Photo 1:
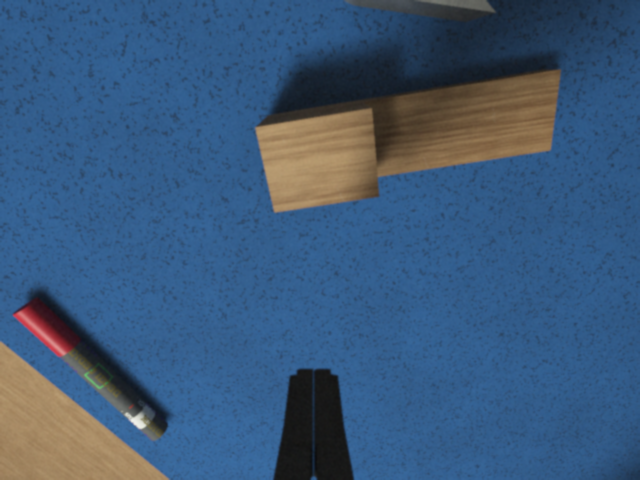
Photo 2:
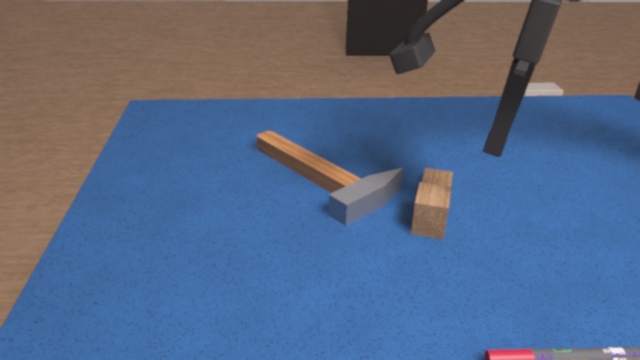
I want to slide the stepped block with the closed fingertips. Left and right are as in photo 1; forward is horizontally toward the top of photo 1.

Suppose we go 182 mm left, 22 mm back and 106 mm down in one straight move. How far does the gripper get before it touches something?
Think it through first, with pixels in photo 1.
Path of the gripper's tip: (313, 387) to (21, 278)
Height above the table: 117 mm to 12 mm
Nothing is in the way.
Answer: All the way
